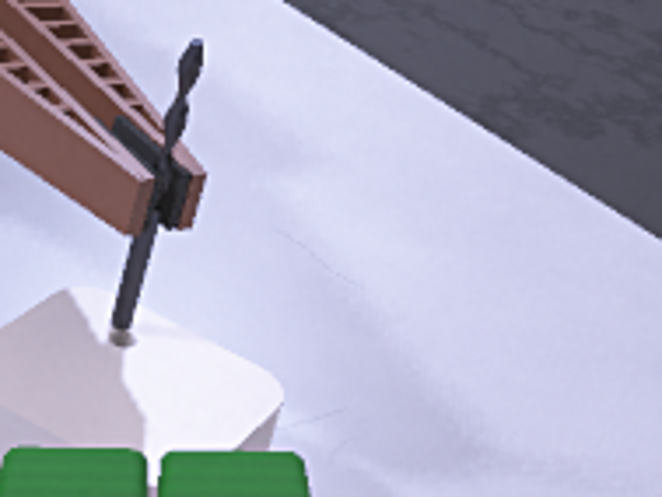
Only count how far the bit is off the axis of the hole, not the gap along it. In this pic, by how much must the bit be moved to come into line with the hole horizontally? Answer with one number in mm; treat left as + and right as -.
-1.0 mm

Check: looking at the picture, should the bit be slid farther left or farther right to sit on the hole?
Farther right

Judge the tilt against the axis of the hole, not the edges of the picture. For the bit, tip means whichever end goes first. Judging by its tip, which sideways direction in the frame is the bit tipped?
Left

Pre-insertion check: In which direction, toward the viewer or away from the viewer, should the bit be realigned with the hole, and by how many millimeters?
Toward the viewer, 3.5 mm

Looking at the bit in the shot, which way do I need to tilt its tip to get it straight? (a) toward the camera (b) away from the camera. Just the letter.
b

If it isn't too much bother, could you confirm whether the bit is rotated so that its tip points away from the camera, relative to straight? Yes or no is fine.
No
